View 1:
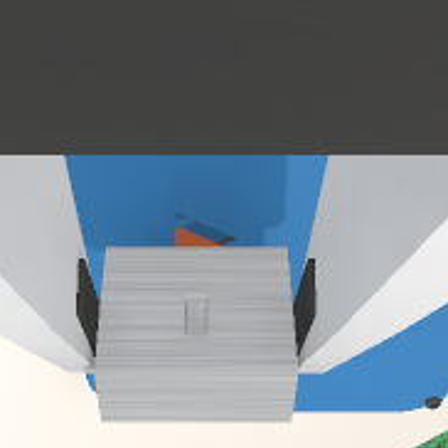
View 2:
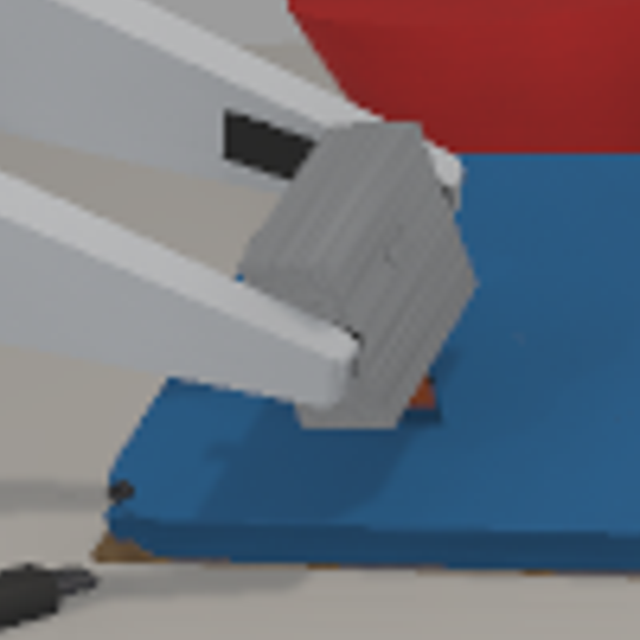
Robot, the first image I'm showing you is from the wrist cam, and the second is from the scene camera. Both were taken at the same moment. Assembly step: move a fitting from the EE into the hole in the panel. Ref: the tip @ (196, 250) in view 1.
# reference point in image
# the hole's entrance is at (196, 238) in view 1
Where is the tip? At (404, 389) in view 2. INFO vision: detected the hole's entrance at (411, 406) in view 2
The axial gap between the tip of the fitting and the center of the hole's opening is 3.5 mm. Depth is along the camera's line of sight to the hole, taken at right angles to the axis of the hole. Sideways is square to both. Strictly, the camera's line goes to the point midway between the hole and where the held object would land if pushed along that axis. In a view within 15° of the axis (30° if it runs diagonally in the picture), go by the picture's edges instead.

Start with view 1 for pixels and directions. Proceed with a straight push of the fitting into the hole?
Yes. It's lined up and straight, so guide it straight in.
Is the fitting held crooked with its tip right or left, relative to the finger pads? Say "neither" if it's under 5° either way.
neither
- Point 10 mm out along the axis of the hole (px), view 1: (196, 273)
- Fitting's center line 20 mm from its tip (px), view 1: (196, 323)
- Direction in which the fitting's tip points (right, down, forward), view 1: [0.00, -0.78, 0.63]
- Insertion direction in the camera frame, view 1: [0.00, -0.78, 0.63]
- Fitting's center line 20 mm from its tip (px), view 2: (365, 287)
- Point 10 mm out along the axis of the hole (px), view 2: (392, 356)
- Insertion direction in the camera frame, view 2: [0.18, 0.75, 0.63]
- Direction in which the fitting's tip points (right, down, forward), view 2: [0.18, 0.75, 0.64]
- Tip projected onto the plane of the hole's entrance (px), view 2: (411, 406)
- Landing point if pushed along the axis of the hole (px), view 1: (196, 238)
